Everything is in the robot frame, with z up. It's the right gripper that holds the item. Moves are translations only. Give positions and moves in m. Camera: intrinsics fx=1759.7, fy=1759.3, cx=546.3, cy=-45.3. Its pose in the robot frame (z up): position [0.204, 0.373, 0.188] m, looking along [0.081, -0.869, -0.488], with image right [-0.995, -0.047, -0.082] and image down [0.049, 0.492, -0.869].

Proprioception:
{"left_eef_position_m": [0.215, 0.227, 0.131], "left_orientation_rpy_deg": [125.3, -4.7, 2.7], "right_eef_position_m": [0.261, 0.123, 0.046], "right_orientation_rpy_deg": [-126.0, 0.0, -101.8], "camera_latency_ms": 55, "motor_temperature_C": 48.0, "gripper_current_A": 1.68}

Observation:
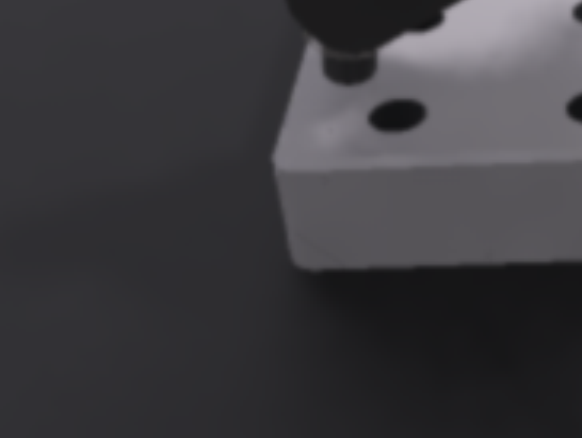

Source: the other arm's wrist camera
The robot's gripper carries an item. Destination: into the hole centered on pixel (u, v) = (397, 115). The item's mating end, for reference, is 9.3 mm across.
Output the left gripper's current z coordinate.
0.131

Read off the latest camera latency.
55 ms
